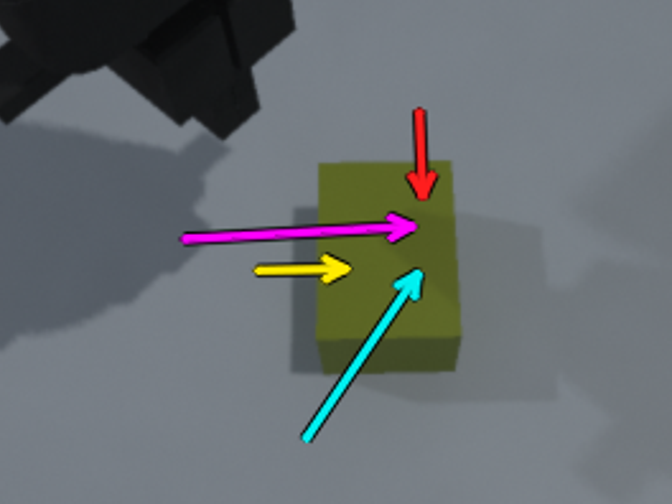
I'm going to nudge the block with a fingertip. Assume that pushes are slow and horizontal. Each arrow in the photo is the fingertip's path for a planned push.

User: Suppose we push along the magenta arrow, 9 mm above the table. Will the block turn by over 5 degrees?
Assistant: Yes
